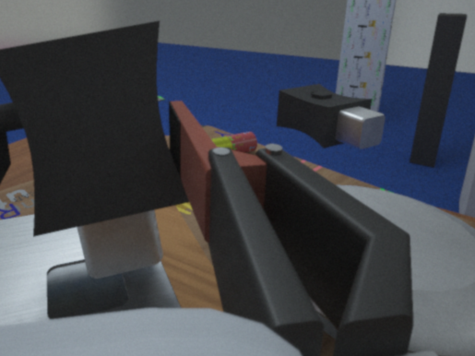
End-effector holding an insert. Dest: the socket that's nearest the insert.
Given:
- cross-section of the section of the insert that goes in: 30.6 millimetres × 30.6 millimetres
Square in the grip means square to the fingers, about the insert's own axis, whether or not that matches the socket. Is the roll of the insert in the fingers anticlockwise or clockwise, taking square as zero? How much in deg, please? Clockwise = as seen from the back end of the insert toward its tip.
1 deg clockwise

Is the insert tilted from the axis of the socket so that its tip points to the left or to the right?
Right

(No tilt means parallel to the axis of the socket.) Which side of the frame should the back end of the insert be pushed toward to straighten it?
Right

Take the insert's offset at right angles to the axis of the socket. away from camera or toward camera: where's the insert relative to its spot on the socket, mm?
away from camera, 4 mm

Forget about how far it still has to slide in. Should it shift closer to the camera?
Yes

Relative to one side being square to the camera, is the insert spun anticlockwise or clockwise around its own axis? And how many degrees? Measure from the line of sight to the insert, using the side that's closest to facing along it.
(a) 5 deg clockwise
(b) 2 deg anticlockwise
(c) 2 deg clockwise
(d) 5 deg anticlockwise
a

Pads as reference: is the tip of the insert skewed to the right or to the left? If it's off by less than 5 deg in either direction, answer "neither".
Right

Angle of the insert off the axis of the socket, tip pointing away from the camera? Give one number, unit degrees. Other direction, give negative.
-8

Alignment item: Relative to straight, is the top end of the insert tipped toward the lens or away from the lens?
The top end is tipped 8° away from the lens.

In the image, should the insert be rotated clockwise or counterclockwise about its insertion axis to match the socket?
counterclockwise

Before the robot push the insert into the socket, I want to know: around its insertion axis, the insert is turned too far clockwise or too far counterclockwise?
Too far clockwise

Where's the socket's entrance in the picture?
(85, 284)

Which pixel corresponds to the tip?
(125, 251)

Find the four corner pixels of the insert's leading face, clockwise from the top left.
(93, 241), (155, 227), (163, 263), (89, 280)

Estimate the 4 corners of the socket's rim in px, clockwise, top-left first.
(46, 266), (116, 252), (131, 303), (47, 324)

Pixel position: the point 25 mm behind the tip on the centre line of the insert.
(114, 197)

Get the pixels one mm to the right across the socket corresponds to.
2.5

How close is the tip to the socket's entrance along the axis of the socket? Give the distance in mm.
11 mm

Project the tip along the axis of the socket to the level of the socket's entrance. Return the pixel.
(126, 272)

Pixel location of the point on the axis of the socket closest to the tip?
(84, 262)
